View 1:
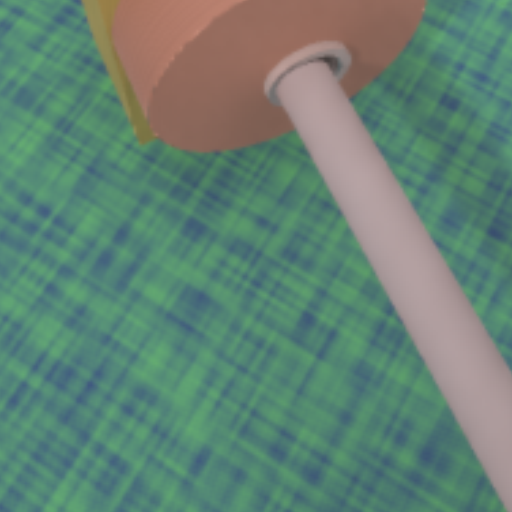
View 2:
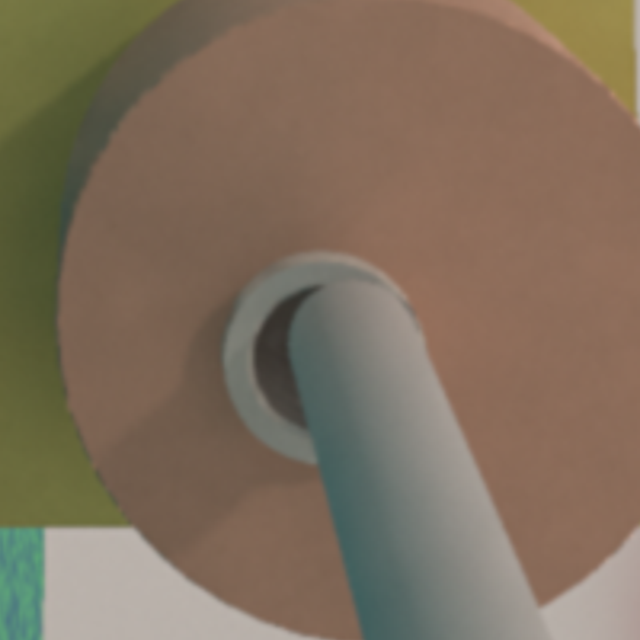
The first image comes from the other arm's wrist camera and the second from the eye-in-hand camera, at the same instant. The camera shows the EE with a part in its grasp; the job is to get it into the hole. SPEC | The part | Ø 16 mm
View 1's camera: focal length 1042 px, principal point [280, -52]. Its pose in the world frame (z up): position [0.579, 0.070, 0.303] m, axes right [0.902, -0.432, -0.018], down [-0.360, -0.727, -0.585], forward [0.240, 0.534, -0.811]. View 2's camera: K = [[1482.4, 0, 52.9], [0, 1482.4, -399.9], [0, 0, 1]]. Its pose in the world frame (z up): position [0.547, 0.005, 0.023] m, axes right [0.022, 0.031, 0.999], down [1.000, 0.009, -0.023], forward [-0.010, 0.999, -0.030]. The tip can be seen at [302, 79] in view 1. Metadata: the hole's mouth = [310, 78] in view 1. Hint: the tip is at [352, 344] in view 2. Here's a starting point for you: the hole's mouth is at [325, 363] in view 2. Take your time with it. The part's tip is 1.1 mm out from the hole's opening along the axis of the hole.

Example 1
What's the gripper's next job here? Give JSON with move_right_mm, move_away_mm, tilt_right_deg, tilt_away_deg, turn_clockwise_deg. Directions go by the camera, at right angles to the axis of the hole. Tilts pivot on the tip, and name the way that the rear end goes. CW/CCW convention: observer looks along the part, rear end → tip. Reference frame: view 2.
{"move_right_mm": -4.0, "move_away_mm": 1.8, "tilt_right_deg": 0, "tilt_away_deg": -1, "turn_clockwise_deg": 0}
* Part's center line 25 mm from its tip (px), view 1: [346, 156]
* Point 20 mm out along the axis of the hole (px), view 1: [343, 138]
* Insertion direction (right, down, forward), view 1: [-0.43, -0.73, 0.53]
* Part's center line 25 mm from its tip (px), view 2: [393, 460]
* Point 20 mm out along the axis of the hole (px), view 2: [353, 452]
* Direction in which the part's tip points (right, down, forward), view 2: [0.03, 0.00, 1.00]
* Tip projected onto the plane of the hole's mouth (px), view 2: [351, 339]
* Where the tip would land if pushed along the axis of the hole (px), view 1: [300, 76]
